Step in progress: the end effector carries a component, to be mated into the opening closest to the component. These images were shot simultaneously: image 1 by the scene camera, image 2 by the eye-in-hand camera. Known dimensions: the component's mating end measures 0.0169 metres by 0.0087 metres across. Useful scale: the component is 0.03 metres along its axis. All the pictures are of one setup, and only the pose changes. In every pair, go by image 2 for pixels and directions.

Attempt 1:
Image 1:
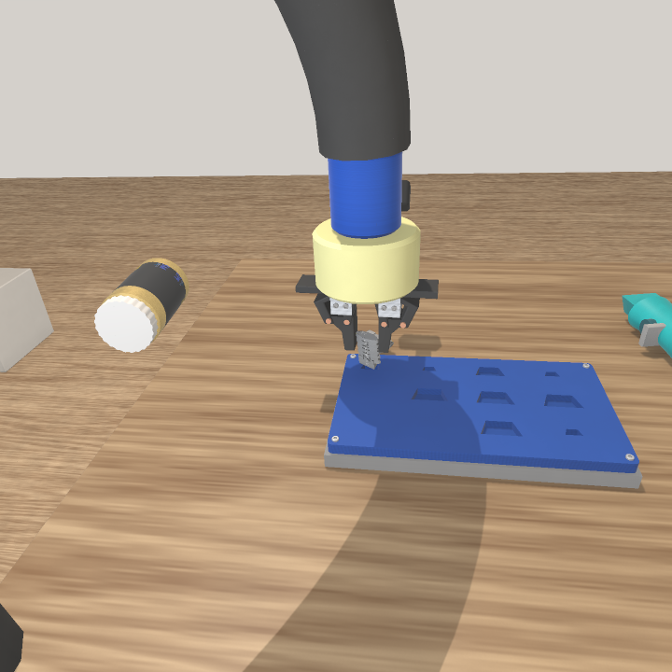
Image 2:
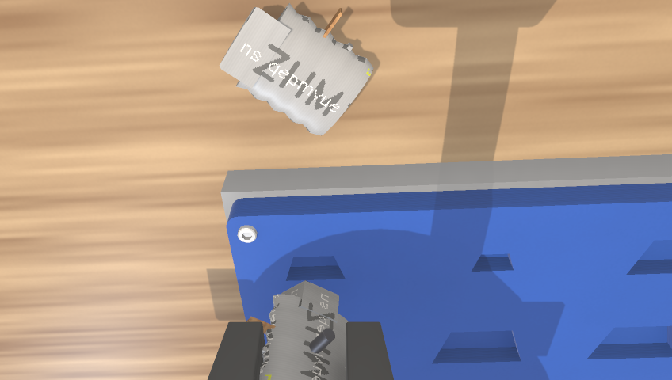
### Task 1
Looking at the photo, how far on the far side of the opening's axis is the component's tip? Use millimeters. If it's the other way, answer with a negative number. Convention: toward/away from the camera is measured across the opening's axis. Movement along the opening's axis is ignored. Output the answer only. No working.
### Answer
+5

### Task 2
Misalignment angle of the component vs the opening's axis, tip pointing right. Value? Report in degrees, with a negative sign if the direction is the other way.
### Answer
+3.3

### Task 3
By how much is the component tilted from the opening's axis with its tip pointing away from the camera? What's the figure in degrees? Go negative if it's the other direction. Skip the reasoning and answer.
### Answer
-5.7

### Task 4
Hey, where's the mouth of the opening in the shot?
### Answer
(314, 268)

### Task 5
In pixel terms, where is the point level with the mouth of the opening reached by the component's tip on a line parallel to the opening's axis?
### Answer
(315, 280)

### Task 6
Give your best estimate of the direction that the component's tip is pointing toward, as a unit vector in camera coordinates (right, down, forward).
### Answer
[0.06, -0.64, 0.77]

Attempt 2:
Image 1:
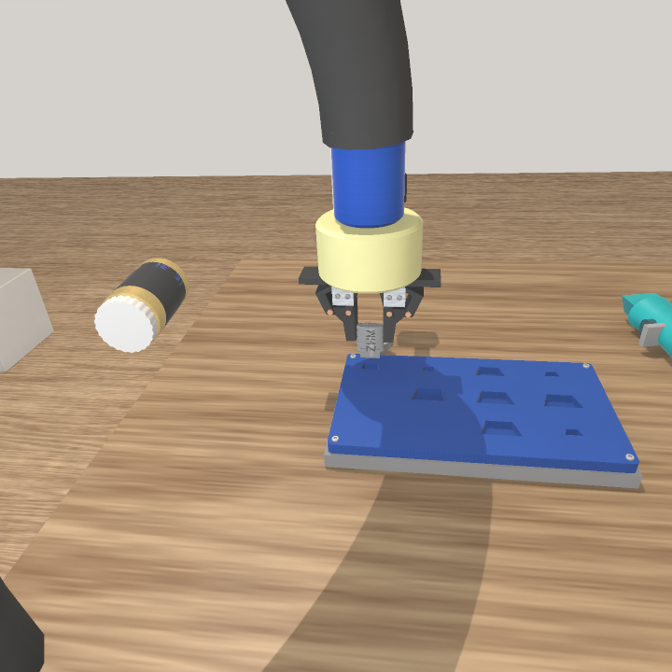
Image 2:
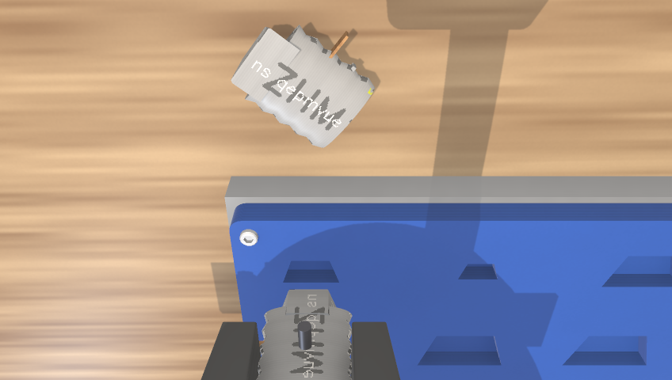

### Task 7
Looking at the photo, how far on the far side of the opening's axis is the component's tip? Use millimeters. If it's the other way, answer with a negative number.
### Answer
0

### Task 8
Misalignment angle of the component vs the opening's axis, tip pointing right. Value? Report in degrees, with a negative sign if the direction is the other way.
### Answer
0.0

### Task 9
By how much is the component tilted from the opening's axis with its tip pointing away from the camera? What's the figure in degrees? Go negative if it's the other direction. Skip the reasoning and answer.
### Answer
0.0

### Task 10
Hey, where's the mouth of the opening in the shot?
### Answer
(310, 271)

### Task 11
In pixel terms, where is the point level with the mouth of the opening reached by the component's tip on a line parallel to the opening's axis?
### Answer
(310, 271)

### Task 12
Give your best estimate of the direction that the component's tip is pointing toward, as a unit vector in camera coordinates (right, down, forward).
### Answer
[0.00, -0.56, 0.83]

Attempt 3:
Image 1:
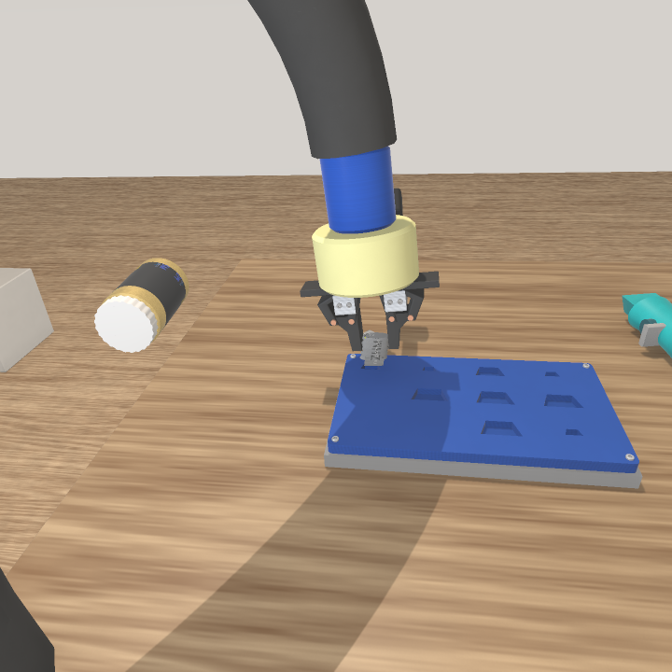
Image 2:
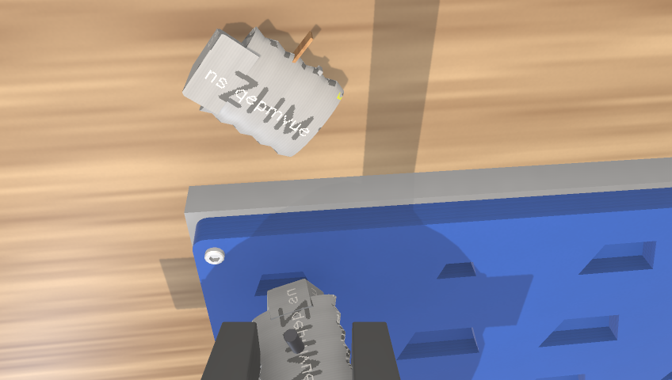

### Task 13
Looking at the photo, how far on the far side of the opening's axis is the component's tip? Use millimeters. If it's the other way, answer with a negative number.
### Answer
-1

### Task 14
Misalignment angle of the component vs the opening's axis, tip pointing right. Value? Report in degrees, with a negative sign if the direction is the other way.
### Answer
-7.1

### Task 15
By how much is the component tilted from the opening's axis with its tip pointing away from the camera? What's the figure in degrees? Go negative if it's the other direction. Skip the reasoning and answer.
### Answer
-5.8

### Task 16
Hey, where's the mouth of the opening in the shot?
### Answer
(283, 283)

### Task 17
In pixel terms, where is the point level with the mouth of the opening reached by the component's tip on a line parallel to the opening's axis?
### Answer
(290, 282)

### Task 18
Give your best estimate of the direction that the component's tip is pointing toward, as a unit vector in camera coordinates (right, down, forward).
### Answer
[-0.22, -0.70, 0.68]
